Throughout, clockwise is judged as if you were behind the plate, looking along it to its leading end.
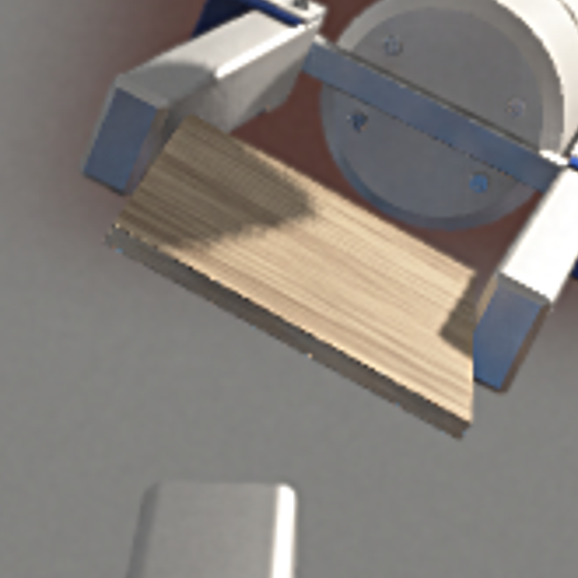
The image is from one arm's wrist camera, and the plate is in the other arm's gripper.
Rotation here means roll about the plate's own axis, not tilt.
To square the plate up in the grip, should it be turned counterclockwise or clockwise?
clockwise
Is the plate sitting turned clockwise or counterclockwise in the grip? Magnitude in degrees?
counterclockwise, 5°
